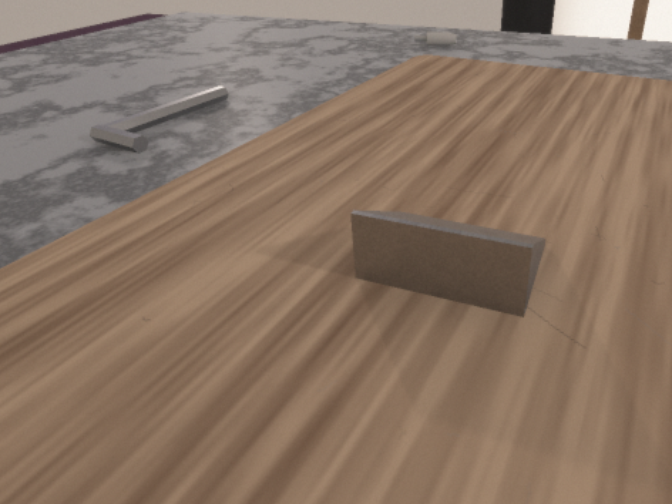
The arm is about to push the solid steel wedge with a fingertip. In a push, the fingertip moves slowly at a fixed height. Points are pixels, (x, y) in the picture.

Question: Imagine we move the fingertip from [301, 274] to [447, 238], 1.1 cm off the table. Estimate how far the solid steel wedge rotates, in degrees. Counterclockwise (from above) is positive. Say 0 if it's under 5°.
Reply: -32
